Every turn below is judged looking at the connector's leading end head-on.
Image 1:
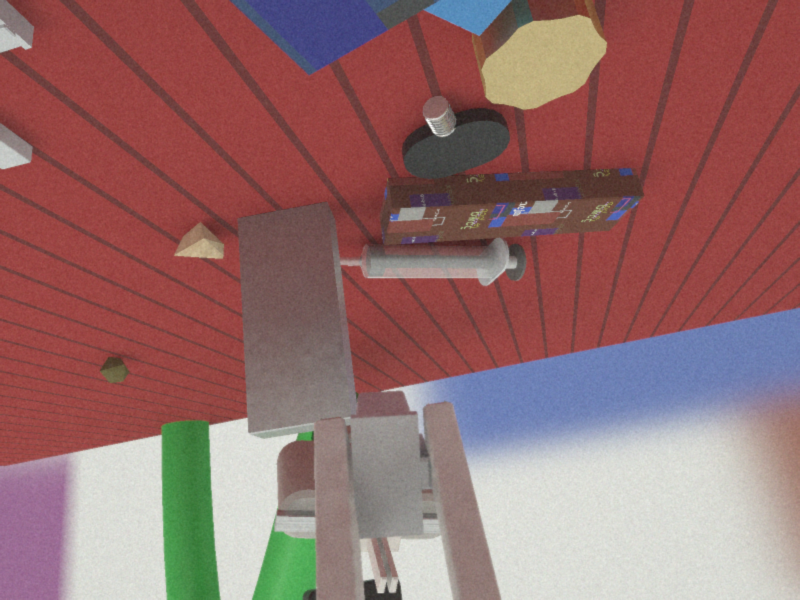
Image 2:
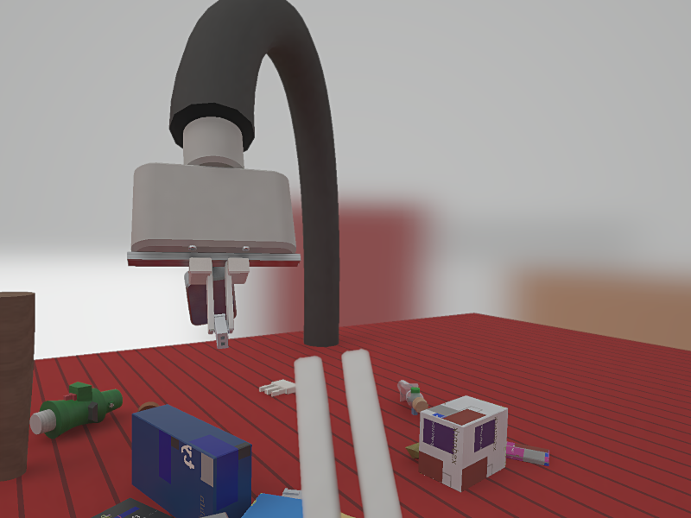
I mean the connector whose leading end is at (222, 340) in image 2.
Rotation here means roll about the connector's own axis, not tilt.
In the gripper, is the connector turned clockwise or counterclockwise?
Counterclockwise
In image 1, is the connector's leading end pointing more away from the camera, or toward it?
Away
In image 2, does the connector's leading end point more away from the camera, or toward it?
Toward
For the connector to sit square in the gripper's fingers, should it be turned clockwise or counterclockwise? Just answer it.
Clockwise
